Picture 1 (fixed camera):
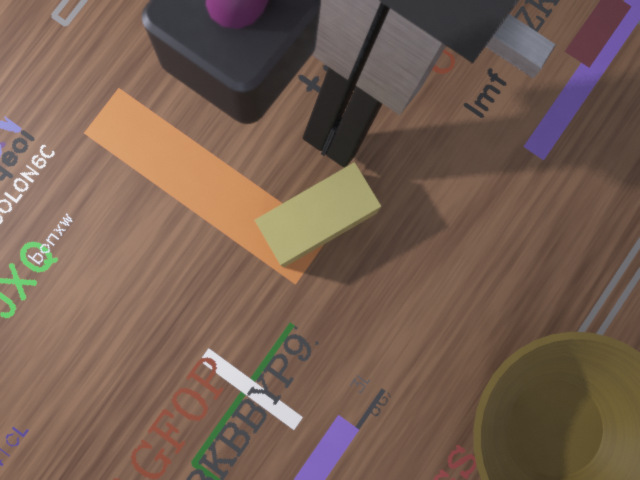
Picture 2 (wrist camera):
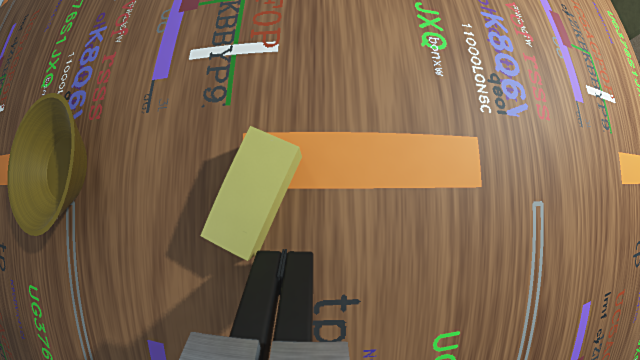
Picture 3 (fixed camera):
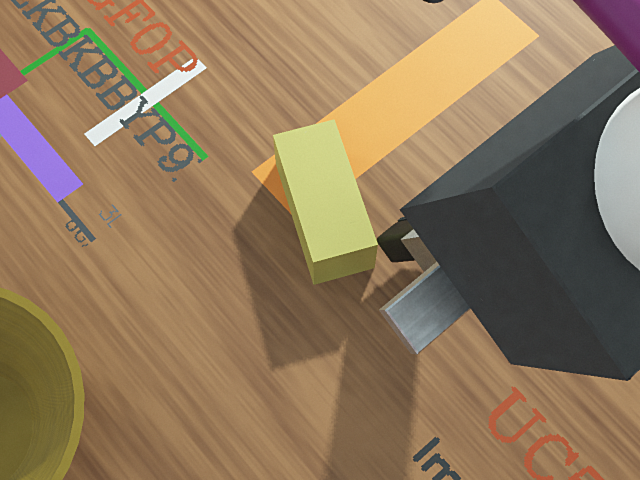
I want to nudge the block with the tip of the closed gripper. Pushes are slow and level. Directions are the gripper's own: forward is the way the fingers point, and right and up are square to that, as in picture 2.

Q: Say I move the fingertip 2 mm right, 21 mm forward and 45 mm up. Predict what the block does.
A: It slides, and turns counterclockwise by about 10° (seen from above).

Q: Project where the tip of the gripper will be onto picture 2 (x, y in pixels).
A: (290, 160)

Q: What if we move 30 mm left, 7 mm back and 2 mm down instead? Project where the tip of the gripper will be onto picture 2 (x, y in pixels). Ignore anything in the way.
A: (224, 268)

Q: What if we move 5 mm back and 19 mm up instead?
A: (281, 230)

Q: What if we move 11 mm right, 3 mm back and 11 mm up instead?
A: (307, 243)
